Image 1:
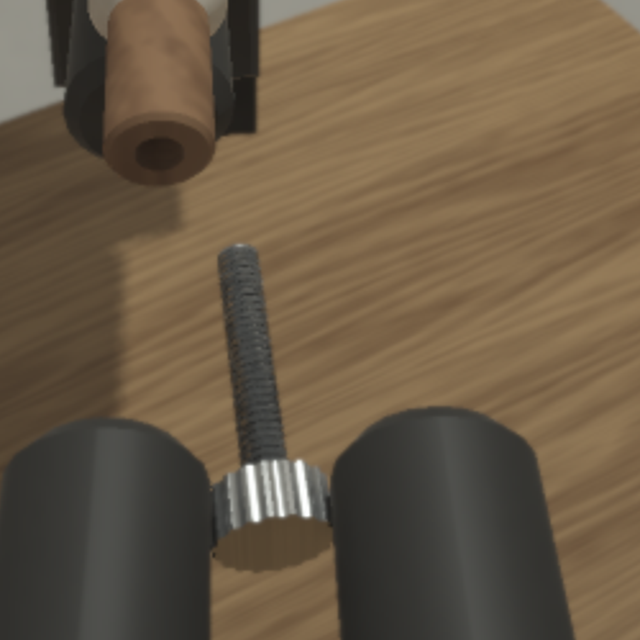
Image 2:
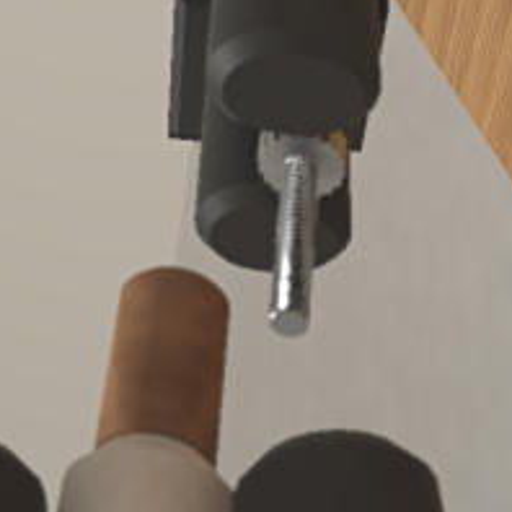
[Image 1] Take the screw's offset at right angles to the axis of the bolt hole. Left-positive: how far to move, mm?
5 mm
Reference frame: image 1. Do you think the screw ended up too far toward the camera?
No
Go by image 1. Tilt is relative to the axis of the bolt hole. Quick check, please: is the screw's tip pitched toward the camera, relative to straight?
Yes
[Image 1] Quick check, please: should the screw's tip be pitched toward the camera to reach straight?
No
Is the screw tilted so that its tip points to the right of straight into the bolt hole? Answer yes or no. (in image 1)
no
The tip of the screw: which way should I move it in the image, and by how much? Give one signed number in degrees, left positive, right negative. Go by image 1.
-3.3°
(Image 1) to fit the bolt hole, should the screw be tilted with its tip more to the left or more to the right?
right
